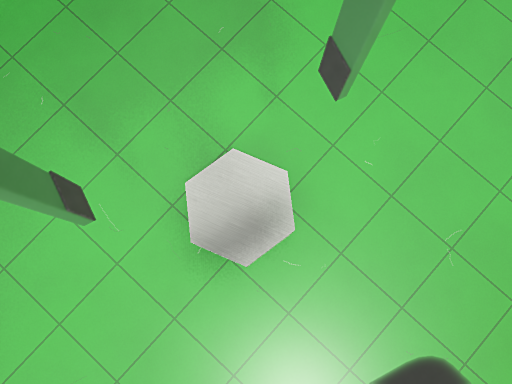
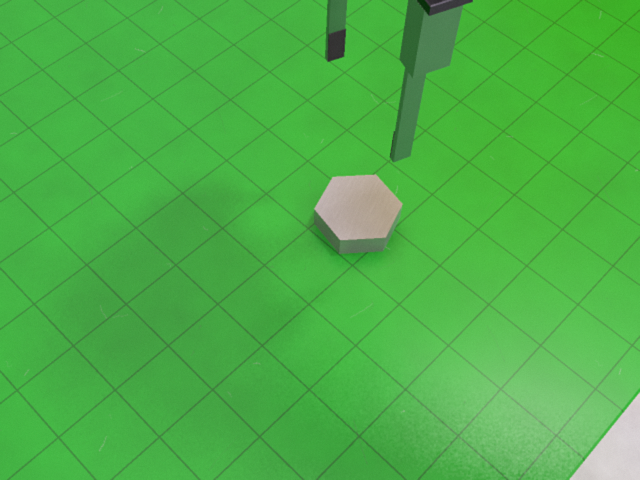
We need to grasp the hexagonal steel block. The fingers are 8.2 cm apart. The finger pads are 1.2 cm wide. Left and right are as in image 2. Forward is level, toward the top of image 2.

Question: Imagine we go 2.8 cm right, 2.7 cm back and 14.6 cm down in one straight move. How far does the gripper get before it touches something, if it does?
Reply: About 11.9 cm
